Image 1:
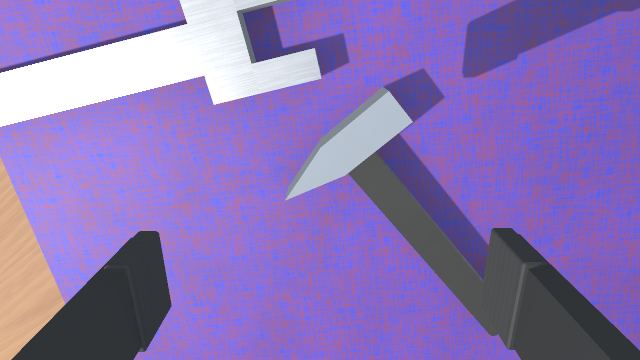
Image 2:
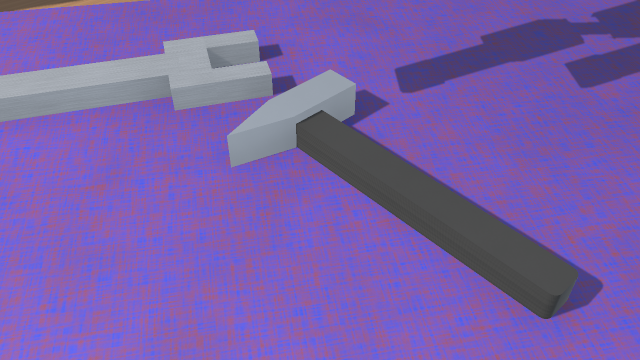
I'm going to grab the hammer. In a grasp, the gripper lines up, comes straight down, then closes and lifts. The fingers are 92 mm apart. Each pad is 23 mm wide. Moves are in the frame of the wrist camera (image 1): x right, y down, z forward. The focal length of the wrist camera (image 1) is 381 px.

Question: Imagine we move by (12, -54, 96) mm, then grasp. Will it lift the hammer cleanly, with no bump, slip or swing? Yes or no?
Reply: Yes

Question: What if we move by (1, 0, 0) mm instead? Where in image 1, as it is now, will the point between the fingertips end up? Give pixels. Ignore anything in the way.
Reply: (327, 269)

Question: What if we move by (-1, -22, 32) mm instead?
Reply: (320, 188)
